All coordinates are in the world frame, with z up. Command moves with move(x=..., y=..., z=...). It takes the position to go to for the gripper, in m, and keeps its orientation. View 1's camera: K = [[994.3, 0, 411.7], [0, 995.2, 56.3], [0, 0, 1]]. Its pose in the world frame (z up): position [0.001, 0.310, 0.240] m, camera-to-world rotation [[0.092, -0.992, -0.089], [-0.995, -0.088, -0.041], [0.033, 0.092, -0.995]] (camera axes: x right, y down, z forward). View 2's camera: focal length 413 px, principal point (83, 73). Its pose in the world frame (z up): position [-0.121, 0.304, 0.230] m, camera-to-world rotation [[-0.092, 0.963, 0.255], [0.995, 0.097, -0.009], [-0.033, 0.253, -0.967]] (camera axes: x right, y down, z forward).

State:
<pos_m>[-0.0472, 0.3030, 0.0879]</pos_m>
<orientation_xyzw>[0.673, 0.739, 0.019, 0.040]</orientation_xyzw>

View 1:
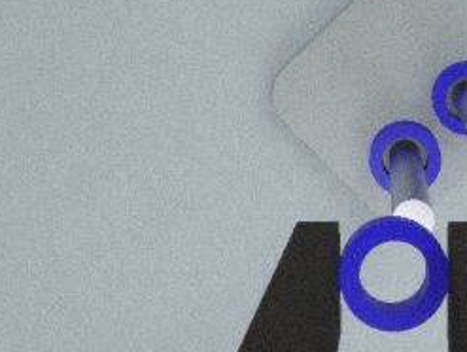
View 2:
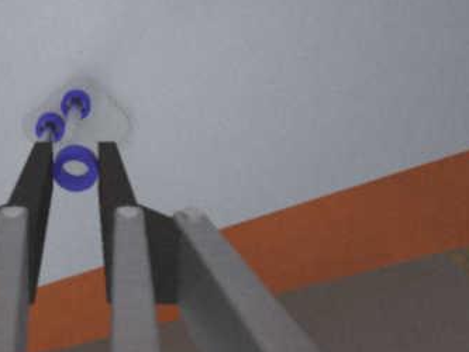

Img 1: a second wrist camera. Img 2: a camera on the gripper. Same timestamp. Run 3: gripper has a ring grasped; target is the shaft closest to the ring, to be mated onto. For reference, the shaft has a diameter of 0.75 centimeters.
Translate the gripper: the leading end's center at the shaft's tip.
move(x=-0.0440, y=0.2992, z=0.0690)
